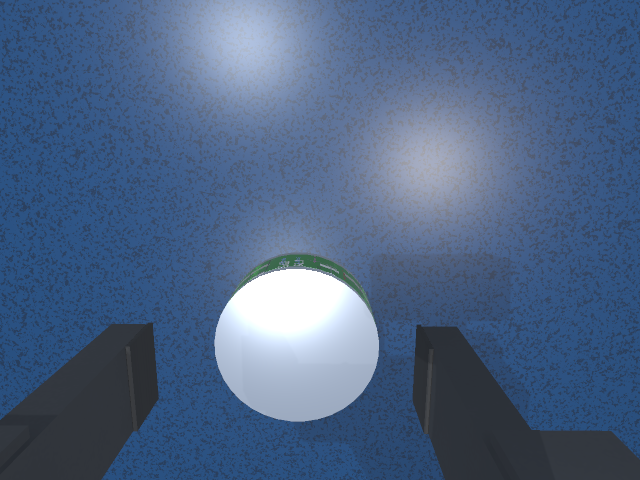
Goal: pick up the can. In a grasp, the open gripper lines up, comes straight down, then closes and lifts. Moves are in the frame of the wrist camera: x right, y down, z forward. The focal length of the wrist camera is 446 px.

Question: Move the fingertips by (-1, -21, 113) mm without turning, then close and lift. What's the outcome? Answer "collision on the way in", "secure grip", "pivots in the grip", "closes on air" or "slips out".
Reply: slips out

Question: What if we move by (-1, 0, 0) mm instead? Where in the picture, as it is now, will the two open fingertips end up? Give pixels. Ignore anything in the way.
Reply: (151, 362) and (409, 364)

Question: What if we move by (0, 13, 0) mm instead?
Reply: (156, 407) and (414, 409)

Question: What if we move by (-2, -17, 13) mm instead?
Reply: (165, 291) and (398, 292)

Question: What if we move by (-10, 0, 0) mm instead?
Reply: (120, 360) and (378, 362)

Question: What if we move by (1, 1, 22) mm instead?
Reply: (185, 346) and (403, 348)

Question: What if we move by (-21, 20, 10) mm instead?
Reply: (98, 420) and (337, 422)
